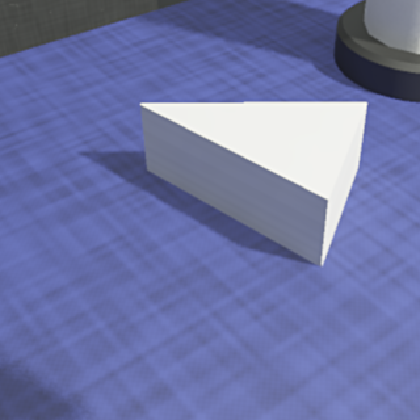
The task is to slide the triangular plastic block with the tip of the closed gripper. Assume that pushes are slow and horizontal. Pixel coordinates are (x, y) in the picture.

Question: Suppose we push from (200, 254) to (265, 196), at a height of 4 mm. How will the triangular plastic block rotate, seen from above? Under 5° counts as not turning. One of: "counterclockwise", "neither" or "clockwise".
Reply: neither
